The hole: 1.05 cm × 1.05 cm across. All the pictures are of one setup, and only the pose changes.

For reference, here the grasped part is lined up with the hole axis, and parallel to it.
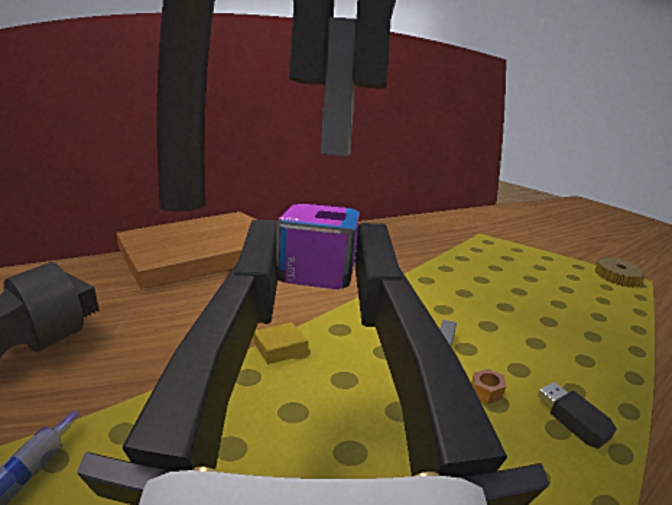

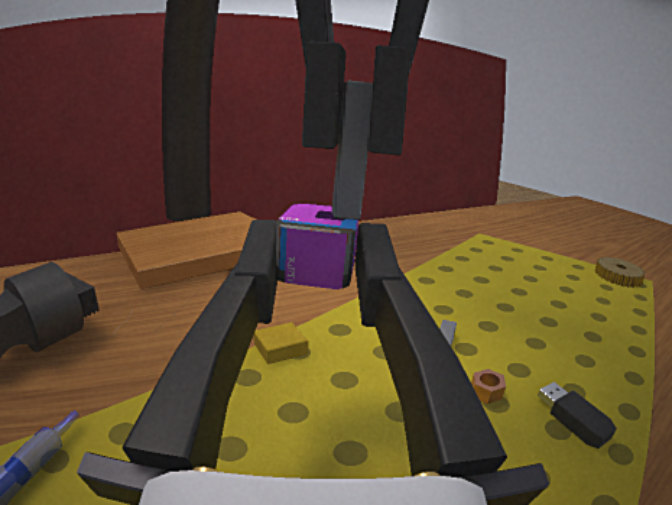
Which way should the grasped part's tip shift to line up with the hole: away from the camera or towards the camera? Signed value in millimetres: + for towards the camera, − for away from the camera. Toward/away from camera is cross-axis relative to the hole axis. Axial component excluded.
-0.4
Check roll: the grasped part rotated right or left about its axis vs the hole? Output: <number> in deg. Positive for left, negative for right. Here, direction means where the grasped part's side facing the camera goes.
-13
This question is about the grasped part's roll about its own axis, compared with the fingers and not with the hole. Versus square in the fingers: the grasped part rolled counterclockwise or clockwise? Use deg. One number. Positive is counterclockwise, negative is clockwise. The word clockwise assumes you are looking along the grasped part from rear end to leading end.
13
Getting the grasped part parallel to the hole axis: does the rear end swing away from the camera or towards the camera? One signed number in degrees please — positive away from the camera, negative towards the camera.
-1
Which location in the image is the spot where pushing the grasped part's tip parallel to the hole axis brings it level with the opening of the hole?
[345, 216]
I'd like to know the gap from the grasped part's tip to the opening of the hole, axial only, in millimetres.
0.3

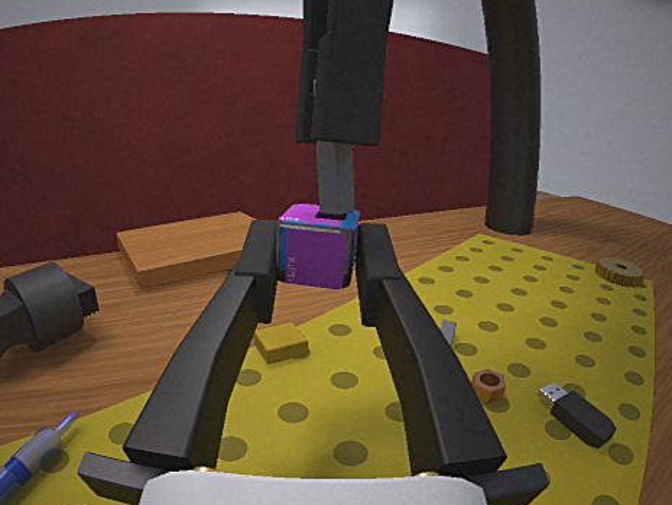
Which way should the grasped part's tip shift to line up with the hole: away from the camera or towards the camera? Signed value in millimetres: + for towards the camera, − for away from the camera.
-0.7
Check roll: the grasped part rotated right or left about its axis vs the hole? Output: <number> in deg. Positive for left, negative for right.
33
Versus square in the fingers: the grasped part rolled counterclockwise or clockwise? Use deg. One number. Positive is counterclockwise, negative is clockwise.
31
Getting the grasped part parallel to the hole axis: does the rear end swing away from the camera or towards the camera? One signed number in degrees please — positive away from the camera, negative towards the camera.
-6
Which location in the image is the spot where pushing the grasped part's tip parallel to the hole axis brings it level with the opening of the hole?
[336, 216]
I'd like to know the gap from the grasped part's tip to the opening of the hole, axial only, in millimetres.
1.3

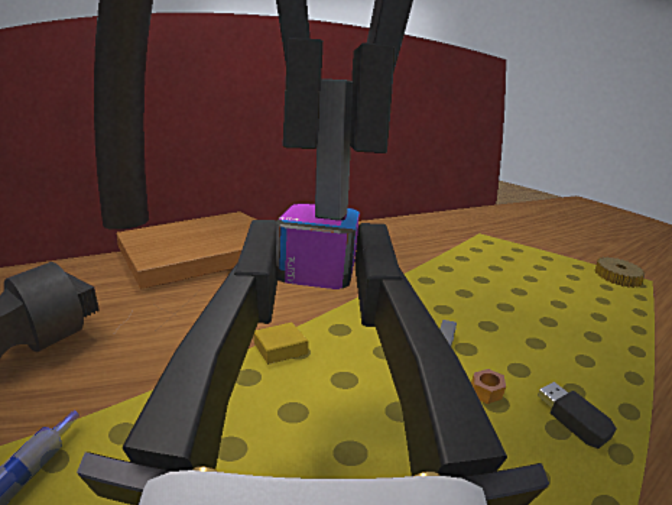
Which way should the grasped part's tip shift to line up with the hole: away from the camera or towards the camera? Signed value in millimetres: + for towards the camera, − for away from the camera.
-1.9
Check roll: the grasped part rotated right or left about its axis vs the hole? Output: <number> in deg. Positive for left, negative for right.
13
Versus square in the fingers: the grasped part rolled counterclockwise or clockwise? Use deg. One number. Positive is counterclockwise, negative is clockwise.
-24
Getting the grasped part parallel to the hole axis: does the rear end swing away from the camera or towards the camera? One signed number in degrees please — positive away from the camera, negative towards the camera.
2
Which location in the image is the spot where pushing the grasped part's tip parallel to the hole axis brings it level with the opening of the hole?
[331, 216]
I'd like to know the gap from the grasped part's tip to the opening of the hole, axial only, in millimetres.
0.4

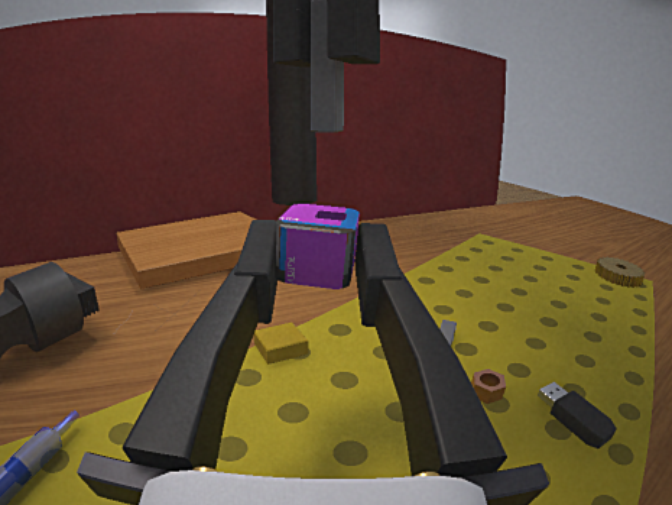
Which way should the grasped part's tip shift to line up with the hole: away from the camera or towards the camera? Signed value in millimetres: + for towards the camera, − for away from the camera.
3.0
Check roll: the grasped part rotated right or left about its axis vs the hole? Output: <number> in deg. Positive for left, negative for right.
13
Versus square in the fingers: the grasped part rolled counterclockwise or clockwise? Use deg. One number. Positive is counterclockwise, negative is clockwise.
9
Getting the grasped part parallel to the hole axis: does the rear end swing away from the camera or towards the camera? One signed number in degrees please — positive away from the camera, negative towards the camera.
0
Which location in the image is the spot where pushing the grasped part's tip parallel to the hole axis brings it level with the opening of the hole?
[322, 212]
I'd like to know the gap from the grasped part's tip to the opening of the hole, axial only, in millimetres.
28.5
